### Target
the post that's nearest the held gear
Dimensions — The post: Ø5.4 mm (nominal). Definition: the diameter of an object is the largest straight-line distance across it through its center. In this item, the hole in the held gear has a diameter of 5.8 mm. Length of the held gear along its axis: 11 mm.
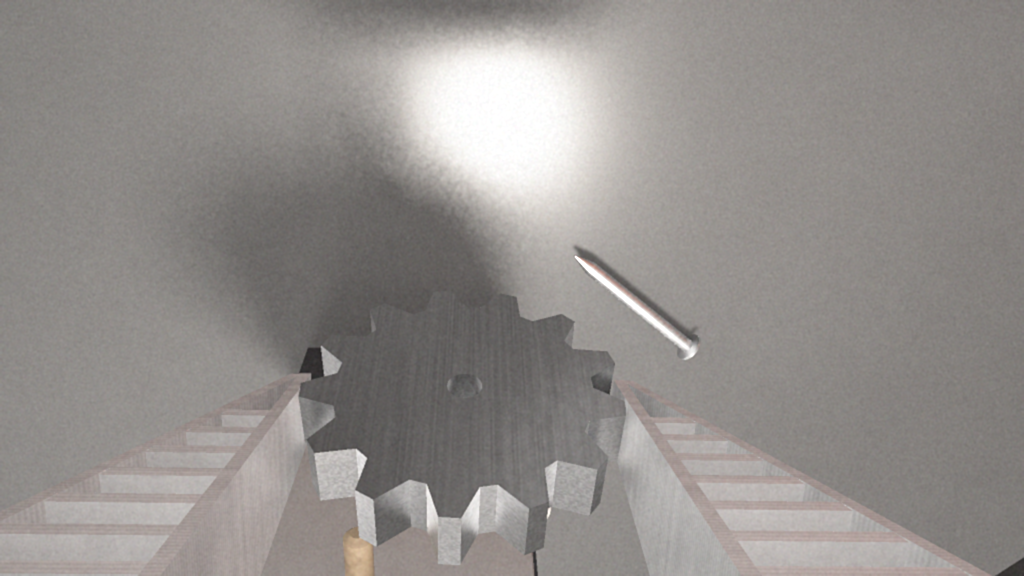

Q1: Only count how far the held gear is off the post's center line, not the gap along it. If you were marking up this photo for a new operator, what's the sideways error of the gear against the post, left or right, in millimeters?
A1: Right, 18.9 mm
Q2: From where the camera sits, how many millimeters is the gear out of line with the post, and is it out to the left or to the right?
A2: 18.9 mm, to the right
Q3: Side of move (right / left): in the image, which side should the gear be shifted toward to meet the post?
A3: Left
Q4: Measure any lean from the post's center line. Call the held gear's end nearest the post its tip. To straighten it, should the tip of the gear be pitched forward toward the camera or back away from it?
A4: The tip should be pitched forward toward the camera.
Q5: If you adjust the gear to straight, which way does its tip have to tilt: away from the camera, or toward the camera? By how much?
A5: Toward the camera, 8 degrees
